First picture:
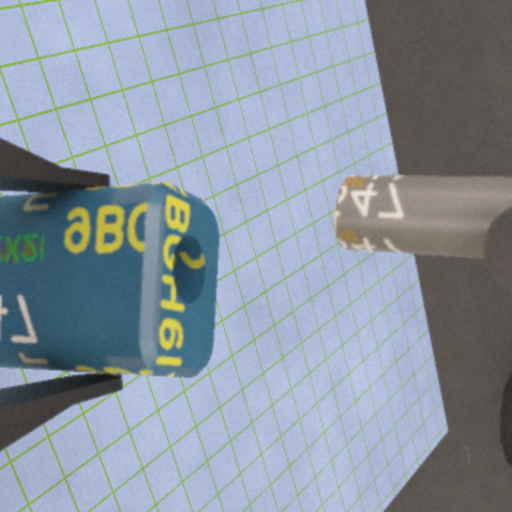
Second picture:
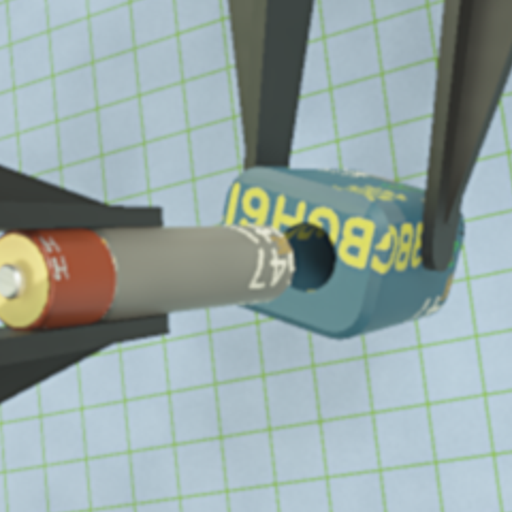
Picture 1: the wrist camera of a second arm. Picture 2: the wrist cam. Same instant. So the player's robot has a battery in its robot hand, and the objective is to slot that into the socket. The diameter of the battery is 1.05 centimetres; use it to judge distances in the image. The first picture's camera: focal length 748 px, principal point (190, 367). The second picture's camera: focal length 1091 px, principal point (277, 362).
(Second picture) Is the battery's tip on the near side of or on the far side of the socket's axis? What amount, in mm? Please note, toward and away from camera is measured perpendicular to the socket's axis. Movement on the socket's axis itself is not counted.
7.7 mm to the near side
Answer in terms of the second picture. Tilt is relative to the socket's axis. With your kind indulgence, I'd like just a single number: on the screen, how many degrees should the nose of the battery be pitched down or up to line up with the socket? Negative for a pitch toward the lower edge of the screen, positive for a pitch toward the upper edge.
+2°
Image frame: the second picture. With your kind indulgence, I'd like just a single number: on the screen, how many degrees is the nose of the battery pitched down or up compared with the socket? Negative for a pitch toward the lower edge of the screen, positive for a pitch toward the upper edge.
-2°
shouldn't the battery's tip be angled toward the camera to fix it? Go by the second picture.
no
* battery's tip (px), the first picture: (345, 212)
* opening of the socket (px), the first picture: (189, 269)
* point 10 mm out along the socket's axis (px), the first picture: (245, 268)
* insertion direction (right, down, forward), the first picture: [-0.88, -0.04, 0.47]
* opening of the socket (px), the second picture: (305, 257)
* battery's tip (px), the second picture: (262, 263)
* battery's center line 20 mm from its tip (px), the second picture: (167, 270)
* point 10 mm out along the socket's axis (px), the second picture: (274, 260)
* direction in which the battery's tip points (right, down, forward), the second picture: [0.57, -0.12, 0.81]
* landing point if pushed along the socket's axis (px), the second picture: (348, 252)
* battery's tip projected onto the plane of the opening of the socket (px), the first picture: (183, 222)
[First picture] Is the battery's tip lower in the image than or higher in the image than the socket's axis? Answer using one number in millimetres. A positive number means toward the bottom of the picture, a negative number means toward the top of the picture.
-7.6
